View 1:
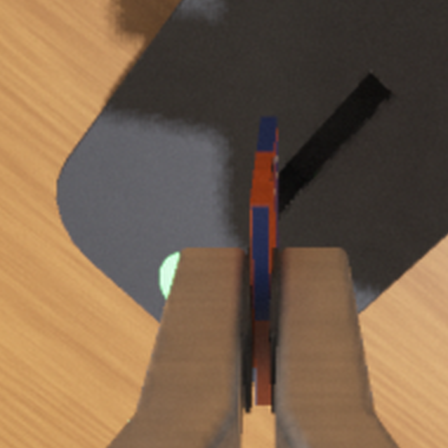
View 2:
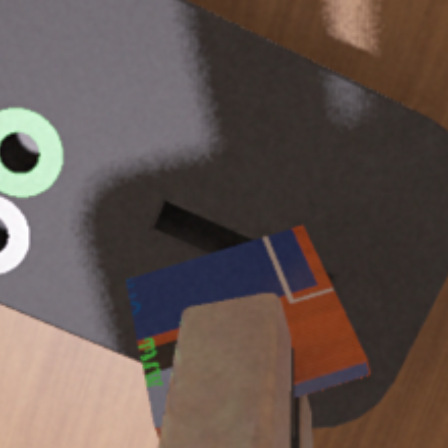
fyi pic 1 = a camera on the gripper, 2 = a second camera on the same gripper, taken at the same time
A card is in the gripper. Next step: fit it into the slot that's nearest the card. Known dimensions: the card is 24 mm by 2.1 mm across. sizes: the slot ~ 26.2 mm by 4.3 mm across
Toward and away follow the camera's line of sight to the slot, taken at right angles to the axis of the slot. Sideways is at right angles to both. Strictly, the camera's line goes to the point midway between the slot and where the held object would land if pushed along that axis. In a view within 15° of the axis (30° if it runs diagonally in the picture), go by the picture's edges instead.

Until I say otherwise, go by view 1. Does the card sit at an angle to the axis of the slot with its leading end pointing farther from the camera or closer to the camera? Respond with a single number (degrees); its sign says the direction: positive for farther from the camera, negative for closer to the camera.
16.1
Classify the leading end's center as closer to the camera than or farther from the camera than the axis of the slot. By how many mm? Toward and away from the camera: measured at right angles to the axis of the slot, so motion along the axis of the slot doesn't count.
Farther, 4.1 mm
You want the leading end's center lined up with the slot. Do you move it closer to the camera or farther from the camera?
Closer
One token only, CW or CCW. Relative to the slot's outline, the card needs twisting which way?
CW
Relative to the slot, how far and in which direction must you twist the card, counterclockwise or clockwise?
Twist it 39.6° clockwise.
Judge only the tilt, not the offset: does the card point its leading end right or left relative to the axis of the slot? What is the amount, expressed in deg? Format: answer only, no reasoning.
Left, 12.0°
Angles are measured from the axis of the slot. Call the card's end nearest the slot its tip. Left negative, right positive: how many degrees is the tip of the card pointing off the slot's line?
-12.0°
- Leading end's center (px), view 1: (270,204)
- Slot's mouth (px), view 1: (321,148)
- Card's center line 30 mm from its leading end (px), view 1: (262,302)
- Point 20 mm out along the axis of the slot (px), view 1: (270,208)
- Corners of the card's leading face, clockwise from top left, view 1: (260,115), (277,115), (279,286), (264,286)
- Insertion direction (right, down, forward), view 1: [0.33, -0.51, 0.80]
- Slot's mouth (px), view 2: (244,253)
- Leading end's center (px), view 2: (216,258)
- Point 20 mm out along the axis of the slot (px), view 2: (245,284)
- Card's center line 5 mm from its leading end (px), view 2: (222,277)
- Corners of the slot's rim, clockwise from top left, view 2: (164,201), (334,276), (321,303), (153,229)
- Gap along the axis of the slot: 13.1 mm
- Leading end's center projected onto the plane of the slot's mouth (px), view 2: (218,239)
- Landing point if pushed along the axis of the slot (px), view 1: (303,165)
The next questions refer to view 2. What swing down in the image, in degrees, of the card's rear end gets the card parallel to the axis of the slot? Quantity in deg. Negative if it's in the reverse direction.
-17.2
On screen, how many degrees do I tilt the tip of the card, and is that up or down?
17.2°, down
